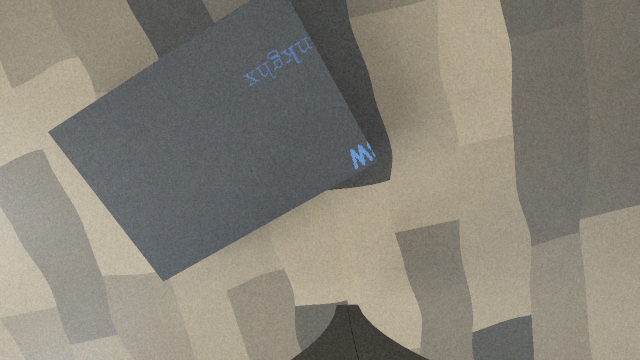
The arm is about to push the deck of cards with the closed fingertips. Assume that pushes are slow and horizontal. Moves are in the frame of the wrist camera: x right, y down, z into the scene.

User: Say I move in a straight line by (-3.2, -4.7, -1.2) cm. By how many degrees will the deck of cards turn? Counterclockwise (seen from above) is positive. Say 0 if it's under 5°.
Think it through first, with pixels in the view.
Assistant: The push goes from (347, 311) to (252, 183).
In the view, it goes mostly up.
The center of mass is at (222, 142).
The push's line passes through the center of mass.
Pushing up, through the center of mass, slides it with almost no turn.
Answer: 0

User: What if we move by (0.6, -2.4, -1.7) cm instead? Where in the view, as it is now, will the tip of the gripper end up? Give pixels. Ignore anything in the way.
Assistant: (369, 253)

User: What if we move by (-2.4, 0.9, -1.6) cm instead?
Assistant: (274, 356)
